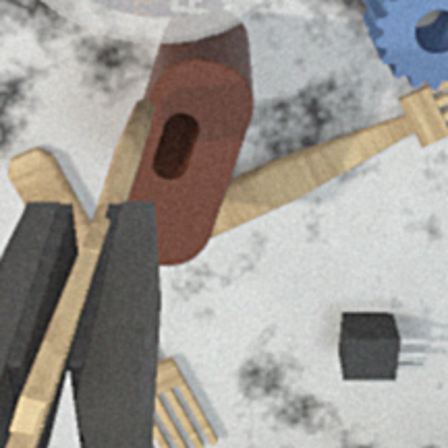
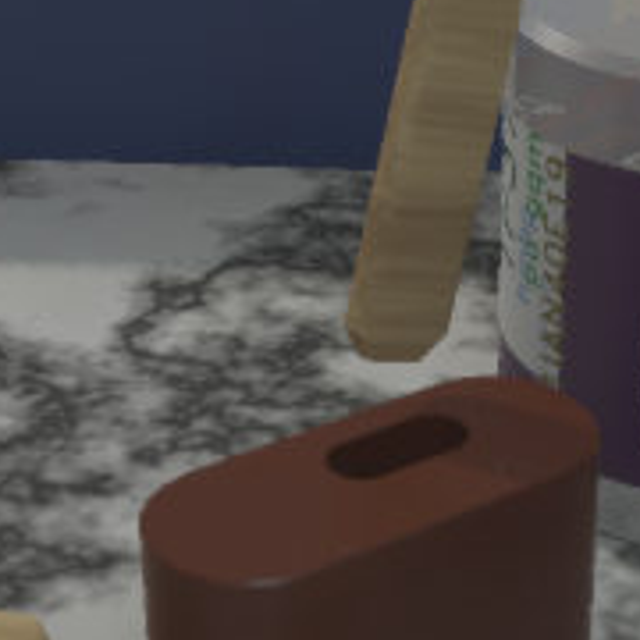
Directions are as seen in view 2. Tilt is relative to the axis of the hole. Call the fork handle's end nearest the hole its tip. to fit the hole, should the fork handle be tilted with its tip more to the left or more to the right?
right

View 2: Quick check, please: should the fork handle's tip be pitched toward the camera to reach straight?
No

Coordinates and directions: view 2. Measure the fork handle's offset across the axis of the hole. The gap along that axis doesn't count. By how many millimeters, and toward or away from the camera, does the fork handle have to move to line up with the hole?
12.5 mm toward the camera.

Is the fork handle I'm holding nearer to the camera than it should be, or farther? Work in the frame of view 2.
It's farther than it should be.

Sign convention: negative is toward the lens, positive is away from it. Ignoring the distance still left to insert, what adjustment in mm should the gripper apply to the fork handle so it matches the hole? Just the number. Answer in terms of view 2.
-12.5

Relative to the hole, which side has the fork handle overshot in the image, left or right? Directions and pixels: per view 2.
Left
